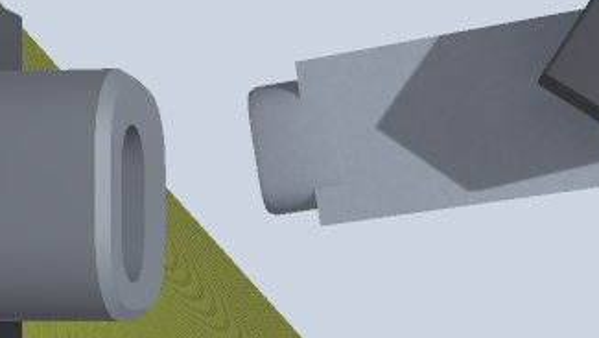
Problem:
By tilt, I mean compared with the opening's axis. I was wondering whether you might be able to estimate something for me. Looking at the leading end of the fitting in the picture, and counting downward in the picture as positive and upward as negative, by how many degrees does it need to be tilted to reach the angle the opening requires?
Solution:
-8.1°

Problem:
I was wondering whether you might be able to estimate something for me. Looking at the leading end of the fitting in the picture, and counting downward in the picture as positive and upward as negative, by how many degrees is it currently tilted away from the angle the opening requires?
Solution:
+8.1°

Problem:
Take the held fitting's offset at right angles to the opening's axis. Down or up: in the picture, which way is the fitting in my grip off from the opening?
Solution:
up

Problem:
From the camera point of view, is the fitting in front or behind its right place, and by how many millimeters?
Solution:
Behind, 17.2 mm
